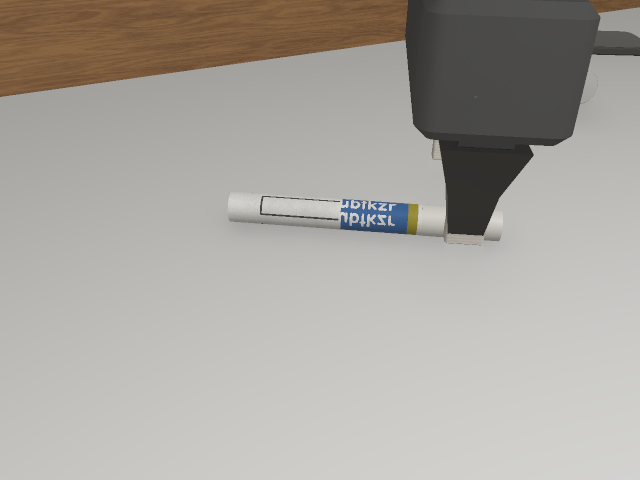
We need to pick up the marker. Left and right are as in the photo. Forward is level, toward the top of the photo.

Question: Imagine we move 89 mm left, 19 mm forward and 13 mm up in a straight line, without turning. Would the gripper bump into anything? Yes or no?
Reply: No
